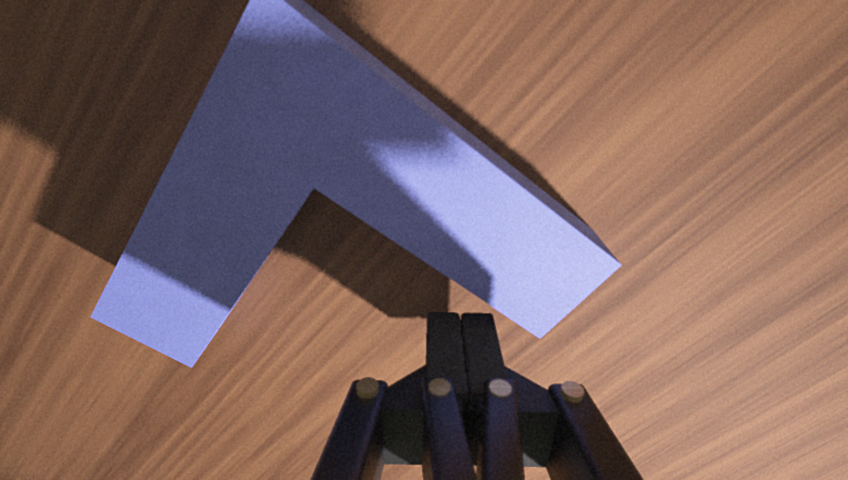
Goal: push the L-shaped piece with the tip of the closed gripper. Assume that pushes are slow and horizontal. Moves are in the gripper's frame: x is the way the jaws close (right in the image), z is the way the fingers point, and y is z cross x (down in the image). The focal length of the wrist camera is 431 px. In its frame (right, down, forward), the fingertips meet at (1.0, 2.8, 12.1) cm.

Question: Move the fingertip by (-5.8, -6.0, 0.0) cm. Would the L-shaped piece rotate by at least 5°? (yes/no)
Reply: yes

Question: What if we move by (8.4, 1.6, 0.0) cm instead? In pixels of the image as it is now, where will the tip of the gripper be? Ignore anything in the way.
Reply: (737, 387)

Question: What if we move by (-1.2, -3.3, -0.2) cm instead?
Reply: (417, 235)

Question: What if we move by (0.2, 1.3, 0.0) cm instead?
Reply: (461, 374)
